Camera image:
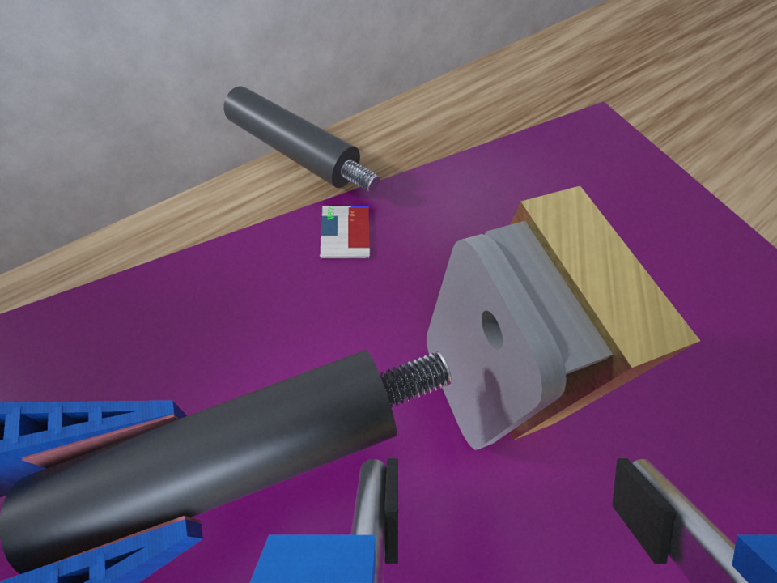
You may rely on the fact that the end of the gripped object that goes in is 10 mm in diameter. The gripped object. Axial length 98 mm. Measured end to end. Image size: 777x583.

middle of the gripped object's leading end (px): [443, 367]
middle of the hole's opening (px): [491, 330]
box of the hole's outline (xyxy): [481, 310, 502, 349]
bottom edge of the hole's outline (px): [499, 349]
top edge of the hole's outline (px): [484, 310]
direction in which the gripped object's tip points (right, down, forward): [0.92, -0.30, 0.24]
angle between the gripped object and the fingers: 7°
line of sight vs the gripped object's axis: 74°
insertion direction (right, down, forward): [0.93, -0.27, 0.23]
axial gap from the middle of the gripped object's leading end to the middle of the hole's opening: 13.8 mm
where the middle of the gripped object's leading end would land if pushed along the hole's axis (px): [488, 352]

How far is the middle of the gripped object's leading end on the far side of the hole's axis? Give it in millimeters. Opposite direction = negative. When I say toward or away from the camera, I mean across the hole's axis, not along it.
7.5

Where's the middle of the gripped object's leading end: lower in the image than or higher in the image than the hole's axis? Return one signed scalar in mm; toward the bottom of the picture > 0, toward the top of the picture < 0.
5.3

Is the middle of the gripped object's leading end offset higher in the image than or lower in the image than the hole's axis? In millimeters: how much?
lower, 5.3 mm
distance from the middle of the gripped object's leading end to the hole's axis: 9.2 mm
